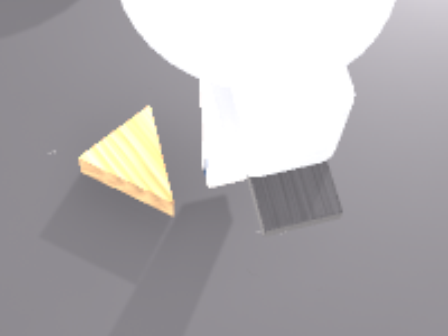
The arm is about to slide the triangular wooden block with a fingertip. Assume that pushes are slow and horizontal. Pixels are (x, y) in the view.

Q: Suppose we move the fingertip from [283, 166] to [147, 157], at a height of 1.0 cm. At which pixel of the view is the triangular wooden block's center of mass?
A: [134, 161]

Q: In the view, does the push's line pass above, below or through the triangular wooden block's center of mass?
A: Through it

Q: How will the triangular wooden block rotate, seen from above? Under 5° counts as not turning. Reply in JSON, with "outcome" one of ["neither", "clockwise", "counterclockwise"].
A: {"outcome": "neither"}
